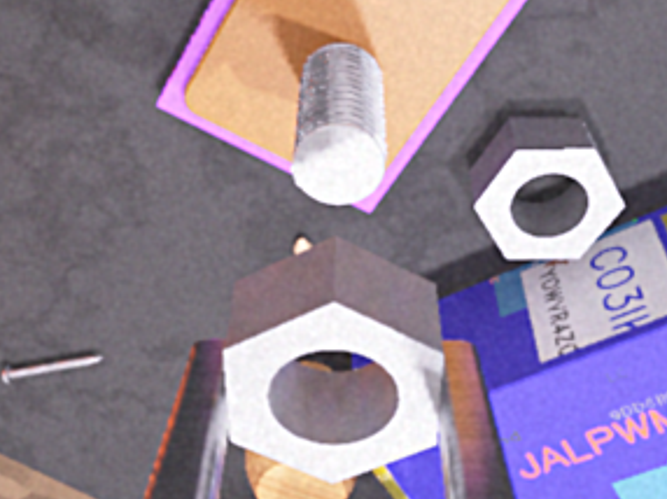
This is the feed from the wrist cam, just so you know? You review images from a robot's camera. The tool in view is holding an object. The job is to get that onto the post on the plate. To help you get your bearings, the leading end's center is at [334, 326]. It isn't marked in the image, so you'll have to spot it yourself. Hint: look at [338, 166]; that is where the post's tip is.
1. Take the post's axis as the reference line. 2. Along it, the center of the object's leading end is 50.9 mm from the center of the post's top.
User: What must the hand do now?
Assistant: It's lined up and straight, so guide it straight on.
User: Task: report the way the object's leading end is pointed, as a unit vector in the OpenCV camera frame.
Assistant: [0.02, -0.56, 0.83]
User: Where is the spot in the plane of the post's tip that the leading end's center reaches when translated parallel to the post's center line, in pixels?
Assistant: [338, 166]
